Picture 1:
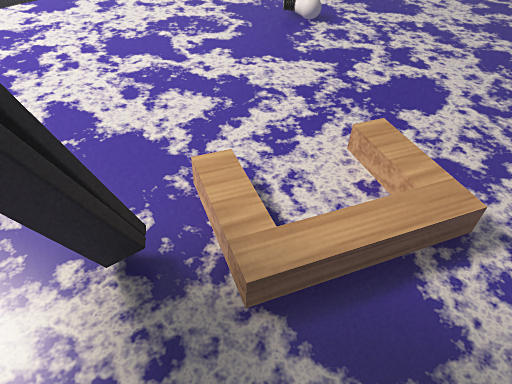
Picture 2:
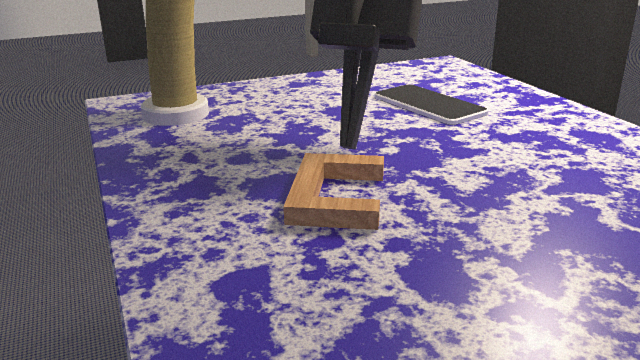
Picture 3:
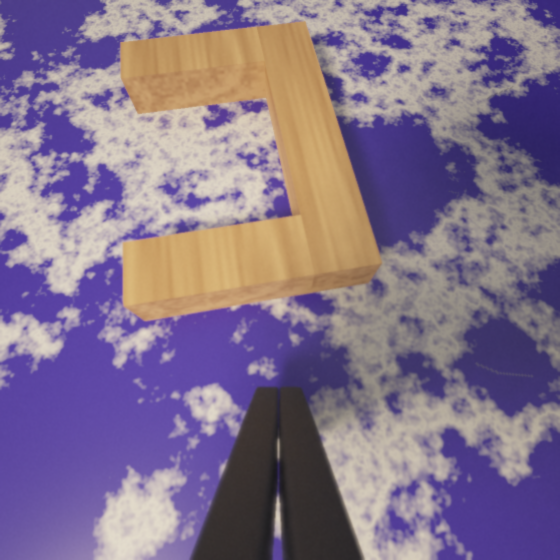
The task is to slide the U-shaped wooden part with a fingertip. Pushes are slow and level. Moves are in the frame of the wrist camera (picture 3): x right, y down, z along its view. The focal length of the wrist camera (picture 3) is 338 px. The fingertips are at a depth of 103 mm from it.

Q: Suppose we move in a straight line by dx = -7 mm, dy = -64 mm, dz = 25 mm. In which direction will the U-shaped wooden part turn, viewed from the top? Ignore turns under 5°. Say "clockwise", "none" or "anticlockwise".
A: none
